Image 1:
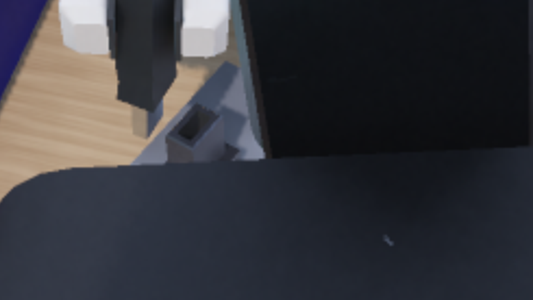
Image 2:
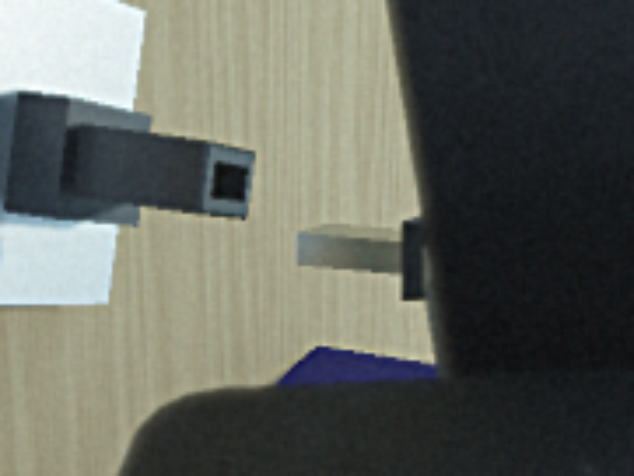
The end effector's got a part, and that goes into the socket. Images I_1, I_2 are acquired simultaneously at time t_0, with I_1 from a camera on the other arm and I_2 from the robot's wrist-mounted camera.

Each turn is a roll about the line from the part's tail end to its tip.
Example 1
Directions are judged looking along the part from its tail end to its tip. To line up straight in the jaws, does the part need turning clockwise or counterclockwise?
Counterclockwise
